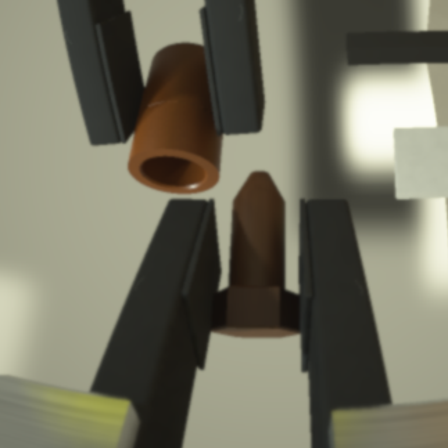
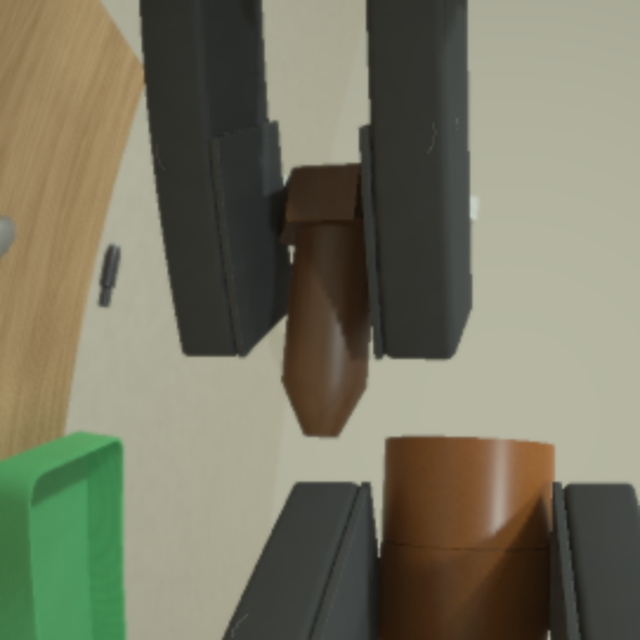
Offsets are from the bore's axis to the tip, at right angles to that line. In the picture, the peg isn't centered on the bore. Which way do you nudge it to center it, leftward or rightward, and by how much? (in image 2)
Rightward, 22.2 mm

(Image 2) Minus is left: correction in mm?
22.2 mm

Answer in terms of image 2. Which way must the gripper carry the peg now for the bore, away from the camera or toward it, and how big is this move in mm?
Toward the camera, 5.6 mm.

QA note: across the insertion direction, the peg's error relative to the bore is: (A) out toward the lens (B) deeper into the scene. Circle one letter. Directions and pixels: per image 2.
B

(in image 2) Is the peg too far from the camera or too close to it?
Too far from the camera, by 5.6 mm.
